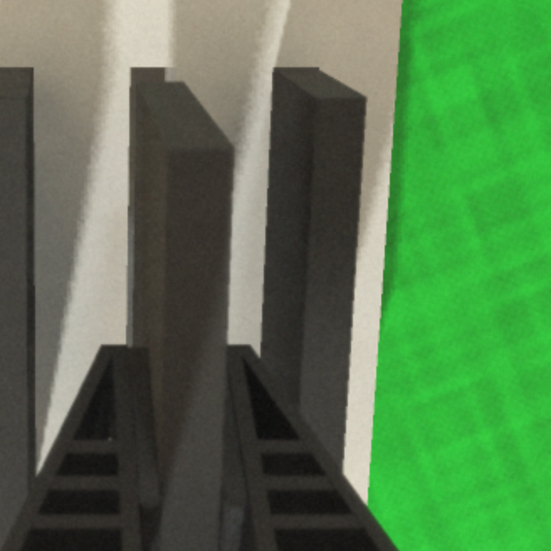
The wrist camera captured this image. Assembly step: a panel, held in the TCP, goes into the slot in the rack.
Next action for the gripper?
It's lined up and straight, so push it straight in.

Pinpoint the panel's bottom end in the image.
[155, 317]

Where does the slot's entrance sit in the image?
[149, 287]

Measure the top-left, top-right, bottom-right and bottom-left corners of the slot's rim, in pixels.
[130, 67], [176, 67], [166, 488], [124, 488]

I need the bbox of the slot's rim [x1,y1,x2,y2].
[124, 67, 176, 488]

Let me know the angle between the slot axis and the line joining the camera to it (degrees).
17°

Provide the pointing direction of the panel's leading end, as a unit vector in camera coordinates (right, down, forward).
[0.00, -0.26, 0.97]

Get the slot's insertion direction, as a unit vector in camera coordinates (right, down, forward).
[0.00, -0.26, 0.97]

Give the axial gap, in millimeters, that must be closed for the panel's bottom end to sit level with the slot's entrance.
14.0 mm

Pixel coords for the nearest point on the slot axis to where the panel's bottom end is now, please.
[156, 317]

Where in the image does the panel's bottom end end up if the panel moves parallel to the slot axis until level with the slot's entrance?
[148, 287]

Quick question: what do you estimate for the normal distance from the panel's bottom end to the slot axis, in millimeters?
0.1 mm
